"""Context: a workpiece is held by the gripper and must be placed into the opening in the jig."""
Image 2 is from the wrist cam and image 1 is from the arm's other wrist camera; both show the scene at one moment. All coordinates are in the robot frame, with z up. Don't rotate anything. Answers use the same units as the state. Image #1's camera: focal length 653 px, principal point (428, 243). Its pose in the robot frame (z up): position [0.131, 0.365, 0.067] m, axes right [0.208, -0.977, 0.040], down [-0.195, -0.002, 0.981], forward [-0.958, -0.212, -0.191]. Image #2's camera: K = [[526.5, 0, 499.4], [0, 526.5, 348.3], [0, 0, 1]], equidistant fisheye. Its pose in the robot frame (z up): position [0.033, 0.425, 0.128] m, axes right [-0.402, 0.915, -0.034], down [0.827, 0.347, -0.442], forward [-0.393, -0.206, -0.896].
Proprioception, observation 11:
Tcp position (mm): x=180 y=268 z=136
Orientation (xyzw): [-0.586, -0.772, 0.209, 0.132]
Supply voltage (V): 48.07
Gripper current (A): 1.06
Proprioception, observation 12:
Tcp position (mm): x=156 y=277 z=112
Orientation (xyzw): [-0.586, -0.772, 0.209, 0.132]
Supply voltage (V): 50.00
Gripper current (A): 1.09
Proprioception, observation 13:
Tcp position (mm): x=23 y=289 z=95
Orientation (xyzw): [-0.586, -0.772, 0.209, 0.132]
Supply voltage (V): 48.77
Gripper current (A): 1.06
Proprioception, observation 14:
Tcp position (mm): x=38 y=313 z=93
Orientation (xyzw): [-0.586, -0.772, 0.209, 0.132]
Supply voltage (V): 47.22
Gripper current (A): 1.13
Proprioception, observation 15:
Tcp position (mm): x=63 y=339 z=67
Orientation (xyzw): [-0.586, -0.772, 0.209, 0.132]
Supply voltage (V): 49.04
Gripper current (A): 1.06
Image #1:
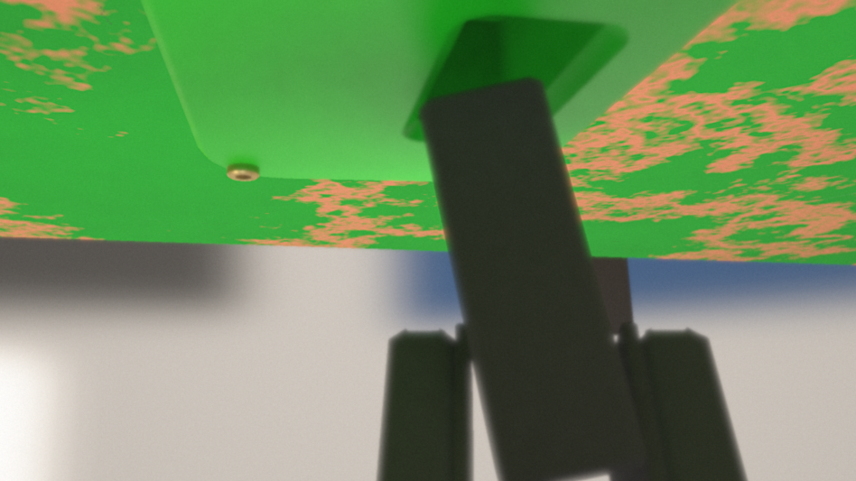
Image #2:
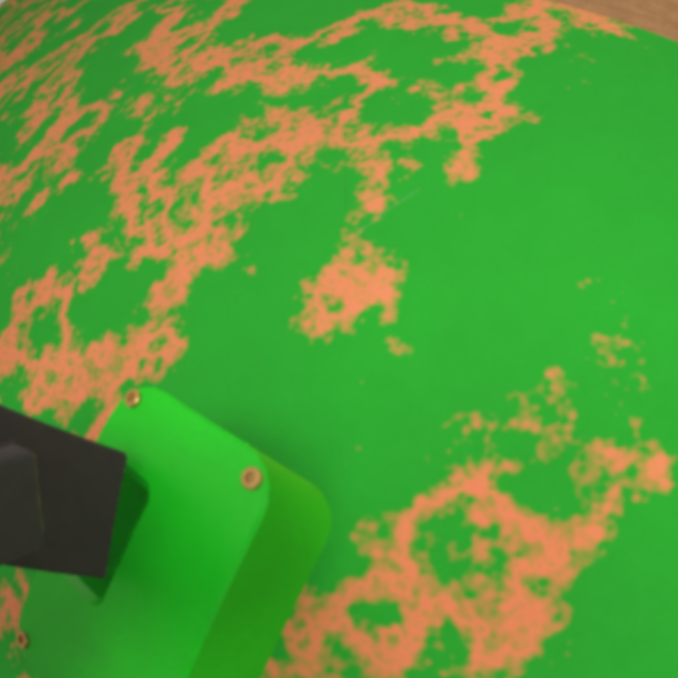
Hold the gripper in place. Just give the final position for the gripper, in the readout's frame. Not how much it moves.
x=63 y=339 z=67
